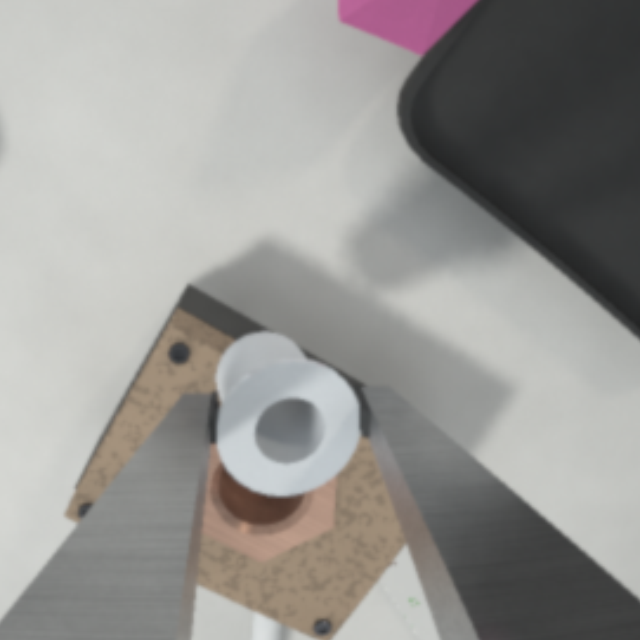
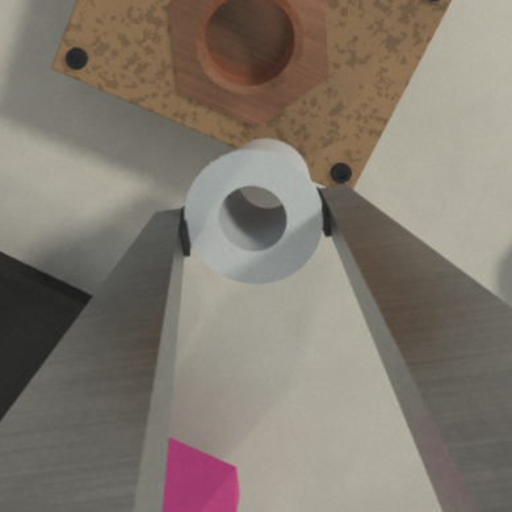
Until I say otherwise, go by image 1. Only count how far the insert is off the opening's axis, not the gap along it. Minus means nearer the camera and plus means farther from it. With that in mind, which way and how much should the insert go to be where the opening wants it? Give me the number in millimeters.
+35.1 mm
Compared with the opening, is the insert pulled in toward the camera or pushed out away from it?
Pulled in
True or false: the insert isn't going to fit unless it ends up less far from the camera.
False
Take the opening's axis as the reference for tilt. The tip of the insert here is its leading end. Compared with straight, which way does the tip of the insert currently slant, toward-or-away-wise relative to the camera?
Toward the camera
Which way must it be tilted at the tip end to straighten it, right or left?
right
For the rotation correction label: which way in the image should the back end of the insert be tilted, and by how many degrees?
Left, 9°
